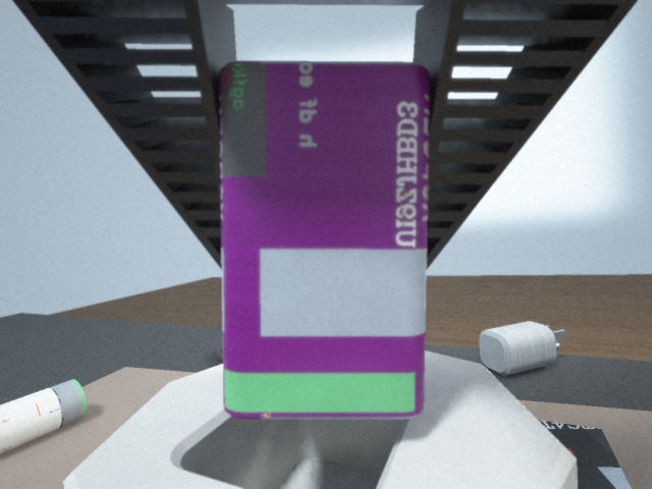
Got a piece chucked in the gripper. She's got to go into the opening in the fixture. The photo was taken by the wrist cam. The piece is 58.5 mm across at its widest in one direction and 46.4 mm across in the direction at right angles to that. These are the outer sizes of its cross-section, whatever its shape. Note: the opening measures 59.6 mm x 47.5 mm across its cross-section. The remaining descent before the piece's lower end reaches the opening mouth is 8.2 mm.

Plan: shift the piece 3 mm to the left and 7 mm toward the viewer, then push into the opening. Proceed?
Not yet. Tilt the piece's top 4.7° to the left, pivoting on its lower end. Roll it 25.4° clockwise, as seen from its top. Then make that move, and guide it straight in.
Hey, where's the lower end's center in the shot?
(323, 368)
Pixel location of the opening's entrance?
(315, 408)
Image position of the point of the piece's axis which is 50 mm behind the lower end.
(324, 200)
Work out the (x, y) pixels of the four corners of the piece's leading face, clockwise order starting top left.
(265, 338), (382, 338), (424, 419), (222, 419)
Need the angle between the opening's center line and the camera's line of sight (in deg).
62.2°
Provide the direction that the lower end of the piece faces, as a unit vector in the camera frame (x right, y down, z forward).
[0.00, 1.00, 0.05]
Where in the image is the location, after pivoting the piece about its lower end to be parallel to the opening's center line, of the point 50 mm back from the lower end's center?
(310, 200)
